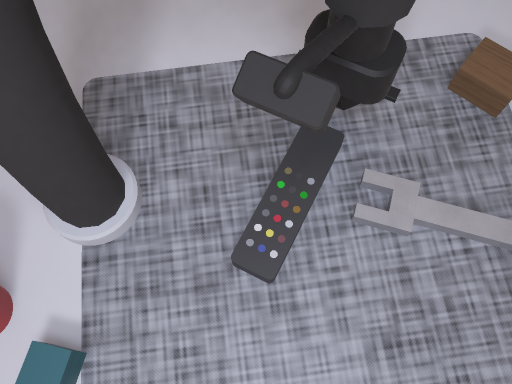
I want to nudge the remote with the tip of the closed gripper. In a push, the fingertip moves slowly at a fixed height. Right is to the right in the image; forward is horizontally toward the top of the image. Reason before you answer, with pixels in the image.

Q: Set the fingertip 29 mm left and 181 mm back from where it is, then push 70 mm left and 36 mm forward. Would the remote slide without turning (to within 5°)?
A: Center of mass: (289, 196)
Path: (318, 279) to (240, 240)
Looking along the push, its line passes 60 mm left of the center of mass.
Pushing on the left turns it clockwise.
Answer: No
